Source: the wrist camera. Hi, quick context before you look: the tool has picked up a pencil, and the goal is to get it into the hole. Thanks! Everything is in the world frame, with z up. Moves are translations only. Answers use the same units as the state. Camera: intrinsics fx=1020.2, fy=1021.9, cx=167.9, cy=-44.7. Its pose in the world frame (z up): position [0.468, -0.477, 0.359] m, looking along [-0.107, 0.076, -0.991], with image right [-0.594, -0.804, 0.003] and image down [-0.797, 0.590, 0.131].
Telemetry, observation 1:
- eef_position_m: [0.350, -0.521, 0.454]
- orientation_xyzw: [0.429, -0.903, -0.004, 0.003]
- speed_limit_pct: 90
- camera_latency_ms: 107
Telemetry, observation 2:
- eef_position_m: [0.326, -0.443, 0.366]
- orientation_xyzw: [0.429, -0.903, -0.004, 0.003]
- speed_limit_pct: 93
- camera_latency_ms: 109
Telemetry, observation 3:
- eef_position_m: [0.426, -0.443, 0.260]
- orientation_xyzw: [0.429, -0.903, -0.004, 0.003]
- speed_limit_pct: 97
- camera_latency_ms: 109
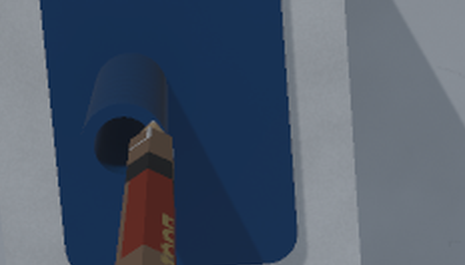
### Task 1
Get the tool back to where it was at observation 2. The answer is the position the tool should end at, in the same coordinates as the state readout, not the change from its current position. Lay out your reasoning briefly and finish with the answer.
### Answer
Now at [0.426, -0.443, 0.260]
Move by [-0.100, 0.000, 0.106]
x: 0.426 - 0.100 = 0.326
y: -0.443 + 0.000 = -0.443
z: 0.260 + 0.106 = 0.366
Answer: [0.326, -0.443, 0.366]
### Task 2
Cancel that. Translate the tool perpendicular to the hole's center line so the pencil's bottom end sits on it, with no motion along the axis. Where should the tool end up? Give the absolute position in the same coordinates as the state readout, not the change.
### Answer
[0.423, -0.434, 0.260]
